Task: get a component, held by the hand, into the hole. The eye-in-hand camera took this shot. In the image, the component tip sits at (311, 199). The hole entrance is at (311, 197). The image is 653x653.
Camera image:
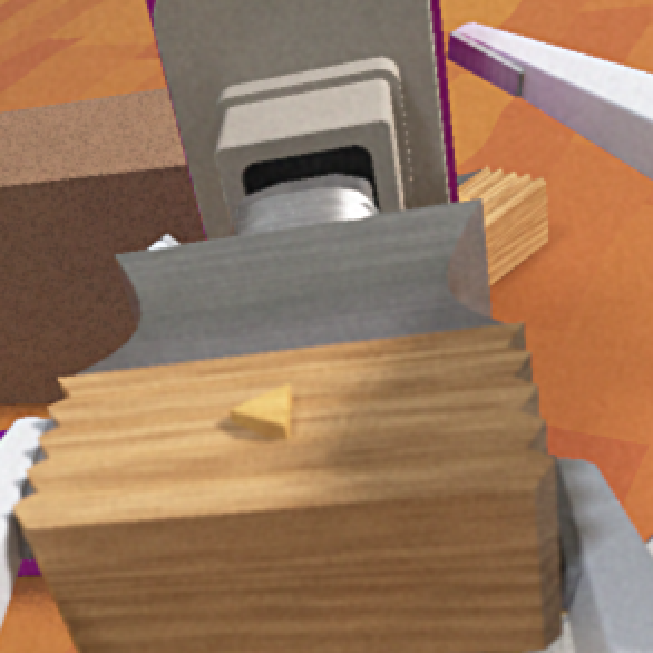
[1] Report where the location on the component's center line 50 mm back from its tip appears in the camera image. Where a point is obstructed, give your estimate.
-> (299, 365)

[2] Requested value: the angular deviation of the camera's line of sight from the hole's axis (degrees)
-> 26.8 degrees

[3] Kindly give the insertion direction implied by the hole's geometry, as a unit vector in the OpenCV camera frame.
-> [0.16, -0.60, 0.78]

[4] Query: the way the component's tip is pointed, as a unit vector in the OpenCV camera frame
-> [0.16, -0.61, 0.78]

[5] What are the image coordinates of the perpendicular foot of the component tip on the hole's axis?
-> (309, 221)

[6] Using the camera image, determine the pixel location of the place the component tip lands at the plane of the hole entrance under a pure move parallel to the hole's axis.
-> (313, 175)

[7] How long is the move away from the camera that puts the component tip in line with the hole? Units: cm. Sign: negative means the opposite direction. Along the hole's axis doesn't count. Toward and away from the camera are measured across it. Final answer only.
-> 0.4

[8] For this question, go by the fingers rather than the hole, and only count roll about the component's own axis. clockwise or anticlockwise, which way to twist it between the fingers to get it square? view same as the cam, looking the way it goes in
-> clockwise

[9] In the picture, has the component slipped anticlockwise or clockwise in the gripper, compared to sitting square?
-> anticlockwise
